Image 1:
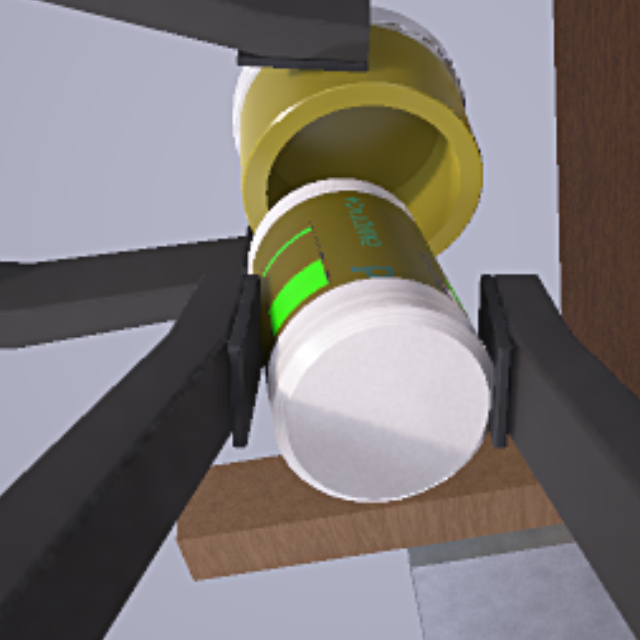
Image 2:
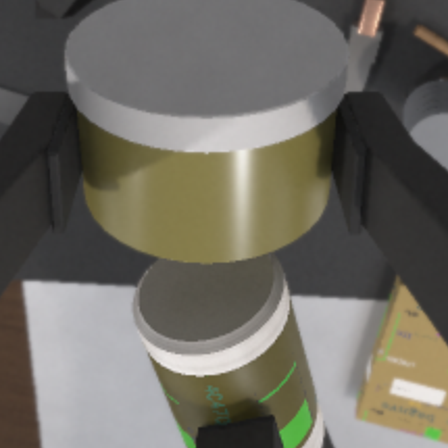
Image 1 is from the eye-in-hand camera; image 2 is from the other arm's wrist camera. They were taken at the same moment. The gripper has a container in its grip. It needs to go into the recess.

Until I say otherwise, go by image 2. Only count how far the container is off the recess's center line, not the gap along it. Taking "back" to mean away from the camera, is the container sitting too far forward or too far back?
too far forward

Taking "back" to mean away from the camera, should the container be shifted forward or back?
back

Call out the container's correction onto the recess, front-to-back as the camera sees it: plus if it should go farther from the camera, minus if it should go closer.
+8.9 mm

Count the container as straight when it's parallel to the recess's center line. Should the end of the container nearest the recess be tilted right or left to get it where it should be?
right

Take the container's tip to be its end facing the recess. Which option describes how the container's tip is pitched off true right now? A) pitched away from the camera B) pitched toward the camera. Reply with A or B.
B

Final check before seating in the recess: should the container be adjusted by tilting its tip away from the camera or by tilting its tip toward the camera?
It should be adjusted by tilting its tip 3° away from the camera.

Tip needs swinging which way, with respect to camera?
Away from the camera.
